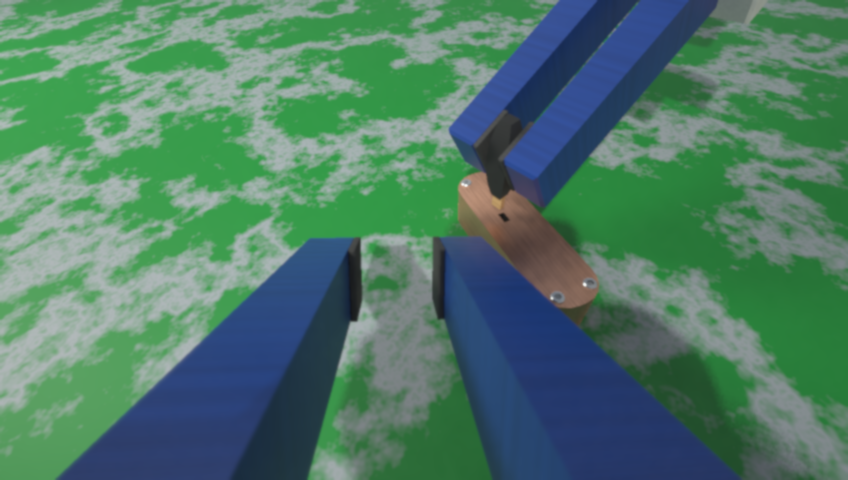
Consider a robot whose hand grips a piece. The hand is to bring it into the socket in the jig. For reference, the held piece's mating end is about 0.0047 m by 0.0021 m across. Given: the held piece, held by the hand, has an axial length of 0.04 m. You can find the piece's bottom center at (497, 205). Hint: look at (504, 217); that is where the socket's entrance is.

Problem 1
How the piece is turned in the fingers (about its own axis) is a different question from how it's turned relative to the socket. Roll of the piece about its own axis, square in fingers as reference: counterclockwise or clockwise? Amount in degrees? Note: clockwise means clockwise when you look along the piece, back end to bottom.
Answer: Unclear from this view: probably between 9 degrees clockwise and 21 degrees counterclockwise. I'd look again from closer, or from another side.

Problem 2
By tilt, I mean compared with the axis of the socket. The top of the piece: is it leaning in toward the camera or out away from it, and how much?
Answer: In toward the camera, 3 degrees

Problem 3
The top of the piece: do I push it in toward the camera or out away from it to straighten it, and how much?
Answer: Out away from the camera, 3 degrees

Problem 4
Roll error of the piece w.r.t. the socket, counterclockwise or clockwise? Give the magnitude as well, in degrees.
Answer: Can't tell exactly from this view: somewhere between 9 degrees clockwise and 21 degrees counterclockwise. I'd look again from closer, or from another side.

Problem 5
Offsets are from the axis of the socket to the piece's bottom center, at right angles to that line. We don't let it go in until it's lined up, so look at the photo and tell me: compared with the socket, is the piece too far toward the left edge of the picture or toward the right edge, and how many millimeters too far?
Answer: Toward the left edge, 3 mm
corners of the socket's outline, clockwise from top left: (497, 214), (503, 212), (510, 220), (504, 222)
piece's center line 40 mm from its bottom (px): (510, 120)
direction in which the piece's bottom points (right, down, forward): [0.06, 0.62, 0.78]
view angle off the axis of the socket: 46 degrees
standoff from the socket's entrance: 6 mm
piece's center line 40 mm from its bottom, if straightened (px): (509, 116)
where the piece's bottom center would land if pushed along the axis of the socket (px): (496, 216)
